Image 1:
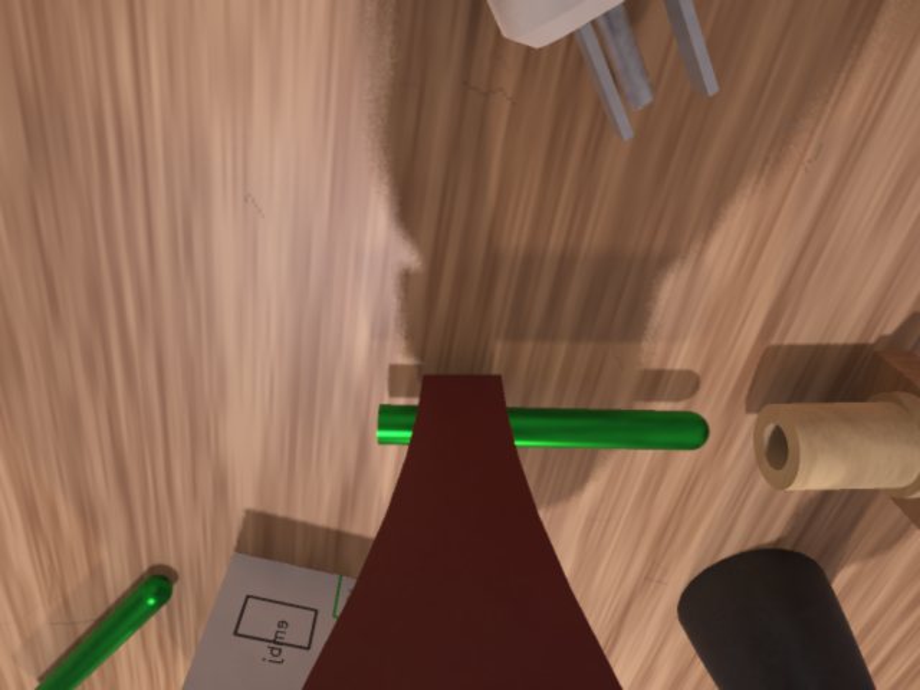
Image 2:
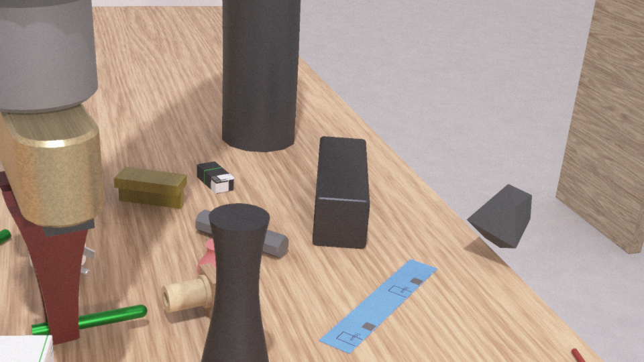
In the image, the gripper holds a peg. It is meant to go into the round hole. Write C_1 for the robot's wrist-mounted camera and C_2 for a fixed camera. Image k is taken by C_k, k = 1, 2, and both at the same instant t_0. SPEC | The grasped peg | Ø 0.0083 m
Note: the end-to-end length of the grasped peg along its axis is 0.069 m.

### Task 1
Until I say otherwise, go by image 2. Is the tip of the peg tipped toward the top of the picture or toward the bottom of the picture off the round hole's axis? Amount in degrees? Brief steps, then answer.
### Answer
Tip at (147, 309)
50 mm back along its center line: (64, 325)
If it were straight, that would be at (65, 327)
The difference has a component of 1.5 px toward the top of the picture
At about 1.68 px/mm, that's 1.5 / 1.68 = 0.9 mm
Its rear end leans asin(0.9 / 50) = 1° that way, so its tip points toward the bottom of the picture
Answer: Down, 1°
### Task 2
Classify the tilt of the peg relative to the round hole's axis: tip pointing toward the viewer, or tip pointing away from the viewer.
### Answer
Toward
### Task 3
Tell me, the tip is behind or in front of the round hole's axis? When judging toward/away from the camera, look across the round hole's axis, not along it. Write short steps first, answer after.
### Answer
Image 2: tip at (147, 309), round hole at (165, 299)
Image 1: tip at (707, 431), round hole at (775, 446)
Let g be the gap along the axis, d the offset away from image 2's camera, and s the offset downward in image 2
s ≈ 4.1 mm
In image 2 it looks 12.3 mm out along the axis: 0.97 g + 0.25 d = 12.3
In image 1 it looks -3.5 mm across the axis (down is positive): -1.0 d - 0.09 s = -3.5
Solving: g = 11.9 mm, d = 3.1 mm
Answer: Behind
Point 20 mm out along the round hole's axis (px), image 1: (677, 448)
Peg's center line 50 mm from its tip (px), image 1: (469, 426)
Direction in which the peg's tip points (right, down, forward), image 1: [1.00, 0.03, 0.04]
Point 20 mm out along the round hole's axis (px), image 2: (134, 305)
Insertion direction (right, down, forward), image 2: [0.89, -0.13, 0.44]
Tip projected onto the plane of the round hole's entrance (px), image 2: (165, 306)
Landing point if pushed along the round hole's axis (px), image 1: (763, 430)
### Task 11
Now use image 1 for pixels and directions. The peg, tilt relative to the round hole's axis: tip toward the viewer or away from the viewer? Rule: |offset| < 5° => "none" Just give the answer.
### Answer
none
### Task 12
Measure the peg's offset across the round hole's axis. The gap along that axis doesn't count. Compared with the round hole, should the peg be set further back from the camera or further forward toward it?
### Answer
Further forward
